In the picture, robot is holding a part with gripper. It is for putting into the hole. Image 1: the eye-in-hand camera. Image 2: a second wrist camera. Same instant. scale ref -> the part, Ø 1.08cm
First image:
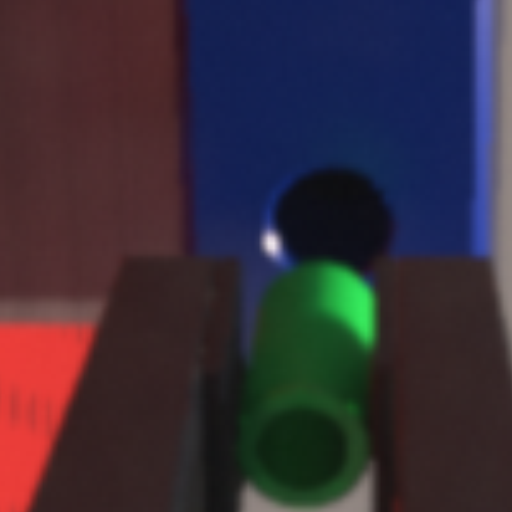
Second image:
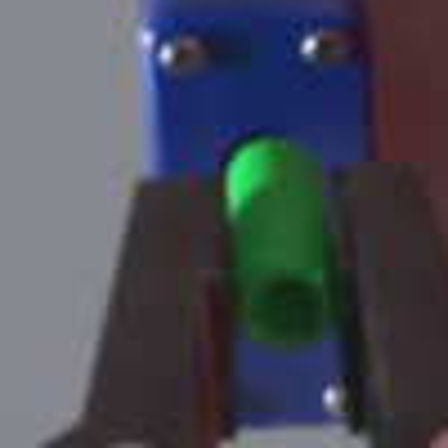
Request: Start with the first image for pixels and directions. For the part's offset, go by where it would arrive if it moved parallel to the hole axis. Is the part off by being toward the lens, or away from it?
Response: Away from the lens, 4.6 mm.

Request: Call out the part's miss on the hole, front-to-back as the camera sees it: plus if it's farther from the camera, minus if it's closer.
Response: +4.6 mm

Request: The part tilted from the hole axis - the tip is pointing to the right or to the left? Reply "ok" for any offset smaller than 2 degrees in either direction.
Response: ok
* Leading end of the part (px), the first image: (316, 320)
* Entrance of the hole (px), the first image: (330, 226)
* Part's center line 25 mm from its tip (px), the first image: (304, 437)
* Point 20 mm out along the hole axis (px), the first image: (324, 315)
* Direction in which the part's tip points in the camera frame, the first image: [0.01, -0.36, 0.93]
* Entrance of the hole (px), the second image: (266, 174)
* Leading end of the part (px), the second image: (275, 179)
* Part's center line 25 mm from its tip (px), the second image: (284, 297)
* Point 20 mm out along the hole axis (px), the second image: (270, 252)
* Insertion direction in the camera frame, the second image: [0.03, -0.33, 0.94]
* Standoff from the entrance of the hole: 10.9 mm
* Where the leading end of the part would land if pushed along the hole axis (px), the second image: (272, 140)
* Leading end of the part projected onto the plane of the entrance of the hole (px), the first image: (320, 271)
